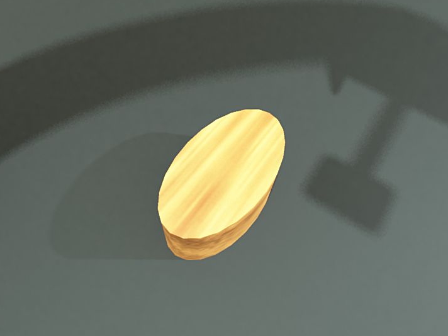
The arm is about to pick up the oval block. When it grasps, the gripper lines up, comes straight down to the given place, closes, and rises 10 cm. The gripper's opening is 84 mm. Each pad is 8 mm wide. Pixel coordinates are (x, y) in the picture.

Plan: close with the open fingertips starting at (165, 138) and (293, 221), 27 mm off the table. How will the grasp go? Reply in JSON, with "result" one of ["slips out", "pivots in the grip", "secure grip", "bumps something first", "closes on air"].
{"result": "secure grip"}
